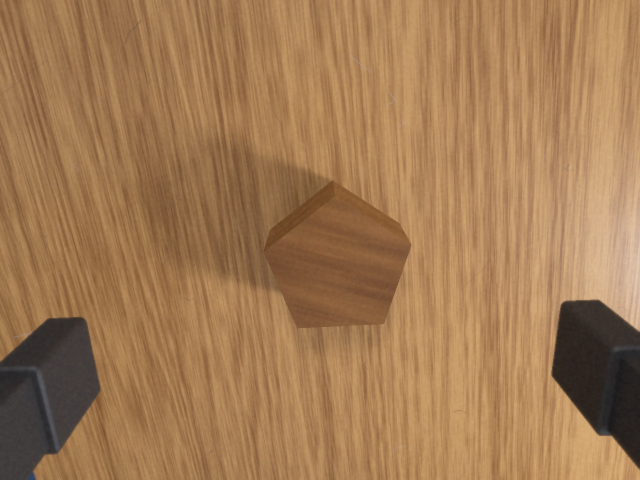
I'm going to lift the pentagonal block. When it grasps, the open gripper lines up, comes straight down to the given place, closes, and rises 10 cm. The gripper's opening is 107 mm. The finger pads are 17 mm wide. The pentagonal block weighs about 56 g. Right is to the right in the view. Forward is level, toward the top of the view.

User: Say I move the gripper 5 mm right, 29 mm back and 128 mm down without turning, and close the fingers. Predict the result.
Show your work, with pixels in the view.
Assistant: Open fingertips: (223, 267) and (437, 260)
Their height above the table: 8 mm
Way in: clear.
The fingers overlap it by 25 mm from their tips.
Width at the pads: 59 mm
Once gripped, the pads press on it about 20° from head-on.
Weight: about 56 g
Center of mass: (336, 257), 6 mm horizontally from the middle of where it's gripped
The pads can hold that.
Answer: It's held firmly, and lifts cleanly.

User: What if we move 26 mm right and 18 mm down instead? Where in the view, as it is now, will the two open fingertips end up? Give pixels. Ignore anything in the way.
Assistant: (219, 318) and (619, 305)

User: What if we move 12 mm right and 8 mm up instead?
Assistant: (136, 373) and (627, 357)
